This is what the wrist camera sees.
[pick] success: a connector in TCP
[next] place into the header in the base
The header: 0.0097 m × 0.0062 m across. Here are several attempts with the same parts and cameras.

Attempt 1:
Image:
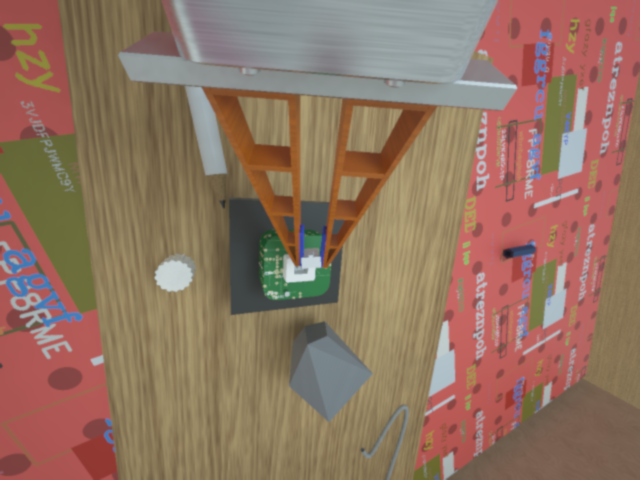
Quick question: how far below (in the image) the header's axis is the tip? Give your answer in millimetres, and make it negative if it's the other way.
-12.2

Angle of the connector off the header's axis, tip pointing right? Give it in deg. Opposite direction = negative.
20

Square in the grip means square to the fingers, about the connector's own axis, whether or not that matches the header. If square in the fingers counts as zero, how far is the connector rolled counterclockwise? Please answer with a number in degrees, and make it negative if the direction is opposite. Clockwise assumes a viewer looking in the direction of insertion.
8

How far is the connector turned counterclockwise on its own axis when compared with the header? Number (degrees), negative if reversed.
8
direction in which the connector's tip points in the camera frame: [-0.02, -0.22, 0.97]

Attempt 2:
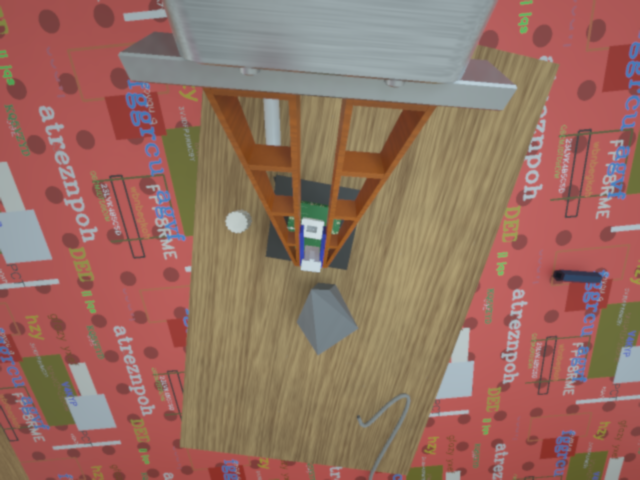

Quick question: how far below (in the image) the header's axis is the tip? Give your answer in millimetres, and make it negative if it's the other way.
0.4

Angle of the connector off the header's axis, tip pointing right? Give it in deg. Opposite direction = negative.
1

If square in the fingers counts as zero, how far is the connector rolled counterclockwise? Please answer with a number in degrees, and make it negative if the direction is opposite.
-4

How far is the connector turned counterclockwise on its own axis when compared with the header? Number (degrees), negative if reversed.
3
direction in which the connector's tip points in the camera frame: [0.00, -0.39, 0.92]

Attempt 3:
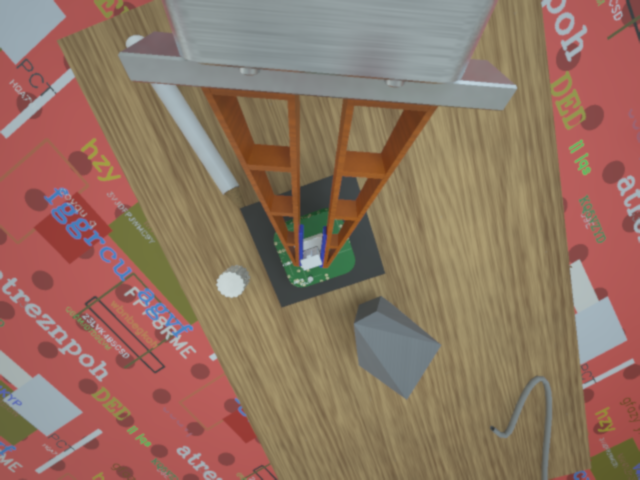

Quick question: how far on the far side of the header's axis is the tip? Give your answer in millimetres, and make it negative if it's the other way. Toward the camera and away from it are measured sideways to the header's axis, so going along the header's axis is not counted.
0.0

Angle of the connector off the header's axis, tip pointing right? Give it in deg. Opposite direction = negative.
0

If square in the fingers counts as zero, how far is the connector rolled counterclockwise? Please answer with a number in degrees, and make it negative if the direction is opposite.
23

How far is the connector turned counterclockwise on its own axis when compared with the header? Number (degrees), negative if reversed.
0
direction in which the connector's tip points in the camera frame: [-0.01, -0.21, 0.98]

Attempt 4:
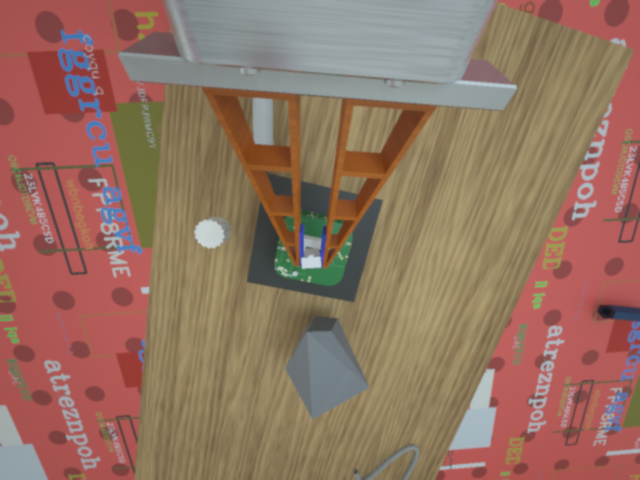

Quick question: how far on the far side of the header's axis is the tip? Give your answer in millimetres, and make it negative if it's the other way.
-0.1

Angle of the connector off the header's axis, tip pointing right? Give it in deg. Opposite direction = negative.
1

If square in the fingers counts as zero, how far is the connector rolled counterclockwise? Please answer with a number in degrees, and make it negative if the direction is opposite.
7

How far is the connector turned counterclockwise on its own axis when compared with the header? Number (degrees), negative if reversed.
16
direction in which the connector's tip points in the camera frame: [-0.02, -0.22, 0.97]

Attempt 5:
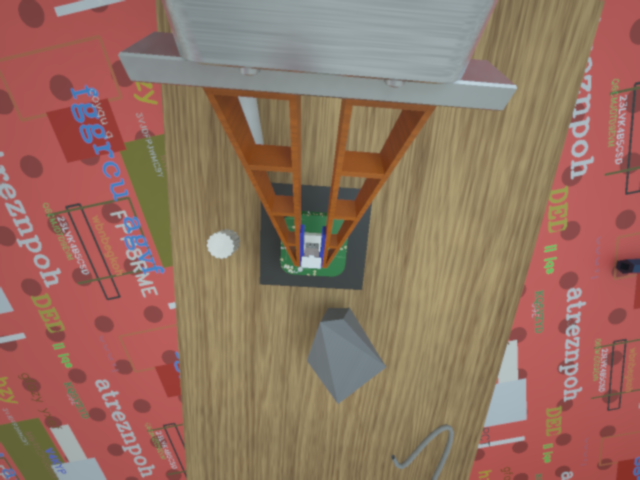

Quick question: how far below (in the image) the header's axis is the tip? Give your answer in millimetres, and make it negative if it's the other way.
0.0

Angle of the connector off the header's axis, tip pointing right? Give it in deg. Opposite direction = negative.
0

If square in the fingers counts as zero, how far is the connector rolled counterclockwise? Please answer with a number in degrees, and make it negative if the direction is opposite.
0

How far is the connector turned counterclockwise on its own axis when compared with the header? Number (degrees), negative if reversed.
0
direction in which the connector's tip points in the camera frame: [-0.02, -0.22, 0.97]

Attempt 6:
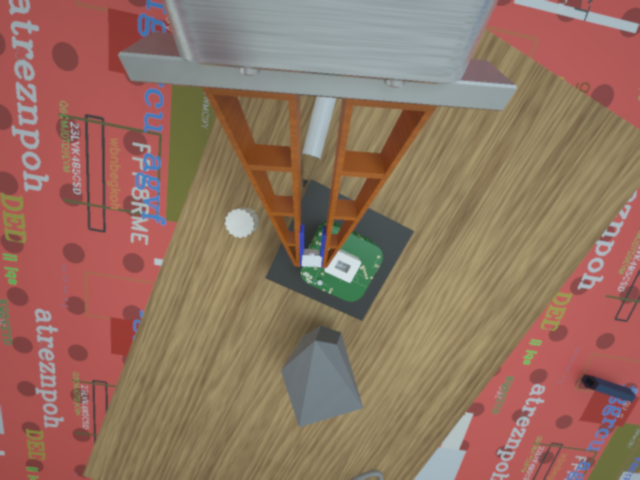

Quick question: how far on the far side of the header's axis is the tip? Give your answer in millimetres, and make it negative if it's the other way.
-12.5

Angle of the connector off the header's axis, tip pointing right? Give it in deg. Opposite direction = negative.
-3

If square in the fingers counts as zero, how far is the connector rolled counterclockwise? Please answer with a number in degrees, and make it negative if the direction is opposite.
0

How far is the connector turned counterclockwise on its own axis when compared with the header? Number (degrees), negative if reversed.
22
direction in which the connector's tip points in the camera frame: [-0.05, -0.15, 0.99]

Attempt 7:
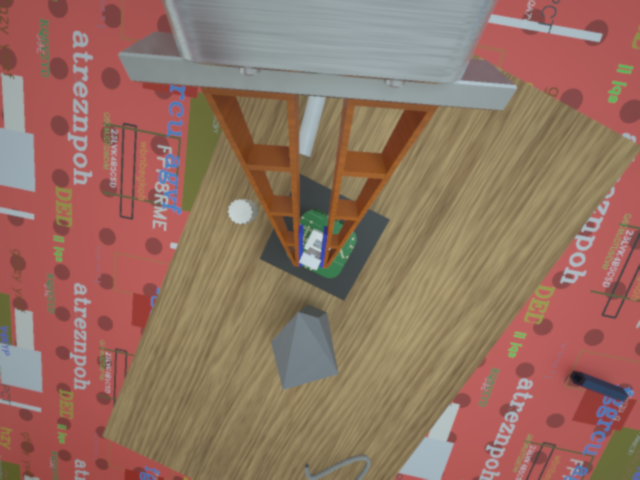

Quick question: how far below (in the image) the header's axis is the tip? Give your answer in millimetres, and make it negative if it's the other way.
-0.9

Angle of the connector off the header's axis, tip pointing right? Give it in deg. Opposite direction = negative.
2

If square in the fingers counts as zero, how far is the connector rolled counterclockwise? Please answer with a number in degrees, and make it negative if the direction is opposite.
-21

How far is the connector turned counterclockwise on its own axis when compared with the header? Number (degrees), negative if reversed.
2
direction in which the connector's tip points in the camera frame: [0.09, -0.16, 0.98]

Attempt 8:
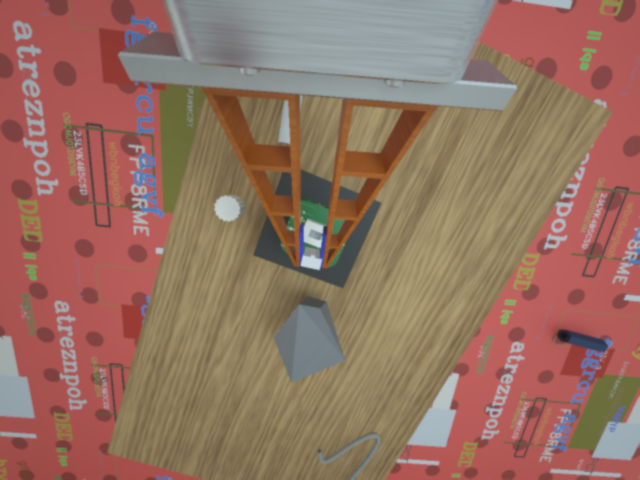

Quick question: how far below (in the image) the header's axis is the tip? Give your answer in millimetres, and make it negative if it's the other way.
5.4

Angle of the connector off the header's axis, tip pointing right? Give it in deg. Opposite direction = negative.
0

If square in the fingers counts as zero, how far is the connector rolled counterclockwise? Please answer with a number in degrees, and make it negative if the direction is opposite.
-10

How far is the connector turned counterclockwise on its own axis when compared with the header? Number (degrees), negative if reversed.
8
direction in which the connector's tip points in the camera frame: [-0.02, -0.22, 0.97]
